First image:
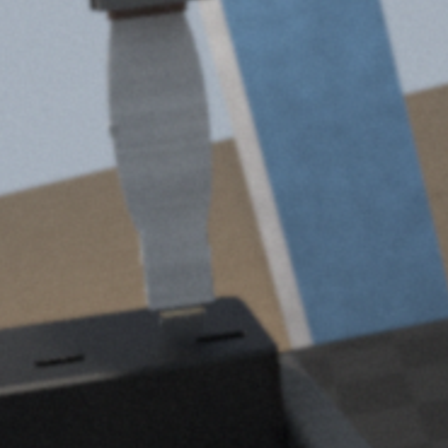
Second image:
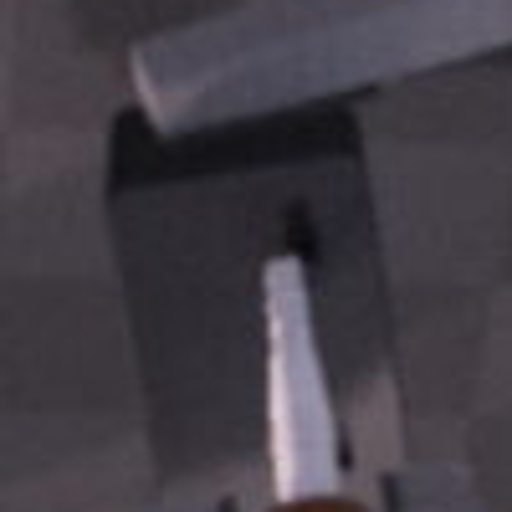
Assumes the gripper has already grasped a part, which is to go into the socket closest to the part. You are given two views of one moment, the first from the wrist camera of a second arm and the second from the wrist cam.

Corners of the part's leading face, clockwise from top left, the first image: [162, 332], [204, 326], [206, 331], [163, 337]
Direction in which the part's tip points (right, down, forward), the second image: [-0.11, -0.31, 0.94]

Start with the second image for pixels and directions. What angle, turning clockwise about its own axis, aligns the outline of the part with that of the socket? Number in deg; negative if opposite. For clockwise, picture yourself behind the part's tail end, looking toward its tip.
-2
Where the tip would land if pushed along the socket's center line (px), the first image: [185, 336]
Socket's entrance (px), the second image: [301, 232]
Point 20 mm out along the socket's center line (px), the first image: [207, 214]

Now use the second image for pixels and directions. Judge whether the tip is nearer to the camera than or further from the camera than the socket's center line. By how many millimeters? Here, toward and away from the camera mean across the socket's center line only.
Further, 5.4 mm

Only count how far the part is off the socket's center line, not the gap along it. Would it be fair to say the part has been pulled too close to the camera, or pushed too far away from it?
pushed
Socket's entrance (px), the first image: [220, 337]
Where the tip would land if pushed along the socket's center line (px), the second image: [285, 281]

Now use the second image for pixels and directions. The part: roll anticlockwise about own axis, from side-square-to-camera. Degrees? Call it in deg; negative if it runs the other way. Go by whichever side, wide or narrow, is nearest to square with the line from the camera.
1
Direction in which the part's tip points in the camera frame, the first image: [0.13, 0.98, 0.15]
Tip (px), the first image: [184, 331]
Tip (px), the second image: [285, 284]

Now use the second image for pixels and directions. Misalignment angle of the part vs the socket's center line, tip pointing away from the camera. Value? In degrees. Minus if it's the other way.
0
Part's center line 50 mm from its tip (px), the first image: [148, 20]
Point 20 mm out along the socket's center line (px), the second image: [313, 321]
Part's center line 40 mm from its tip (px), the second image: [309, 489]
